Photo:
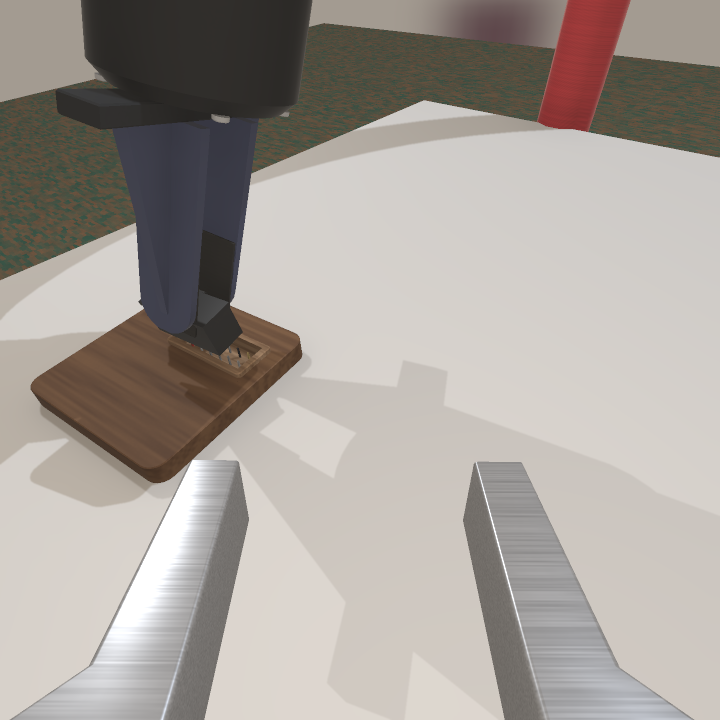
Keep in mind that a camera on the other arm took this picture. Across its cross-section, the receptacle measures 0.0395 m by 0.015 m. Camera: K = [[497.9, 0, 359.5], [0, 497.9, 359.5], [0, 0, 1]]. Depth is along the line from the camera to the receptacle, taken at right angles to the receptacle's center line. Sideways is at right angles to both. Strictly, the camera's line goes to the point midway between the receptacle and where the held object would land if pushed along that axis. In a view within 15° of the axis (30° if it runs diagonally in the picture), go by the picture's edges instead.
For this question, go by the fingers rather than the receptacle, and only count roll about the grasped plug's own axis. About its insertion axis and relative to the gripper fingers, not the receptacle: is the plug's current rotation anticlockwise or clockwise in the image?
clockwise
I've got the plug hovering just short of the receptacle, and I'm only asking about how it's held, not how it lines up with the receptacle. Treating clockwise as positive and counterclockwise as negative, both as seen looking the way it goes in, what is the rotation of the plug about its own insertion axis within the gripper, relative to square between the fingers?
13.1°
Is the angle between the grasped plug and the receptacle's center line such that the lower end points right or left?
Right
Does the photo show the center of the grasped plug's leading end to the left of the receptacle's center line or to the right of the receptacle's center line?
Left
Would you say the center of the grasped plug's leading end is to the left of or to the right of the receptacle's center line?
Left
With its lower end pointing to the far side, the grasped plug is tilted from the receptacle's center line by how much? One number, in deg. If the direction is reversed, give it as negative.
1.9
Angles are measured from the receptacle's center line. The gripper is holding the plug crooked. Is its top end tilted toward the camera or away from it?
toward
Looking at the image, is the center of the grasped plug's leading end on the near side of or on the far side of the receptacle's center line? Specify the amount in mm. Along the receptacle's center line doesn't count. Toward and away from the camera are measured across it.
2.3 mm to the far side
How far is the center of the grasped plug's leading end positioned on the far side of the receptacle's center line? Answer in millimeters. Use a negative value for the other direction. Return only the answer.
2.3
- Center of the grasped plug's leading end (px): (200, 331)
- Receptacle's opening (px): (217, 342)
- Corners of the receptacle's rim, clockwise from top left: (174, 337), (199, 319), (262, 348), (237, 368)
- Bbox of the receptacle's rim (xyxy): [174, 319, 262, 368]
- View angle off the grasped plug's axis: 52.9 degrees
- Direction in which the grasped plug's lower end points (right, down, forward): [0.20, 0.65, 0.74]
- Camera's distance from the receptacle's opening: 22.8 cm
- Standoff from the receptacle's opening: 6.5 mm
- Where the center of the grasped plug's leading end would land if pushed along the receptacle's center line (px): (204, 342)
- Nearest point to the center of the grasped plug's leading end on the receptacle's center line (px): (213, 330)
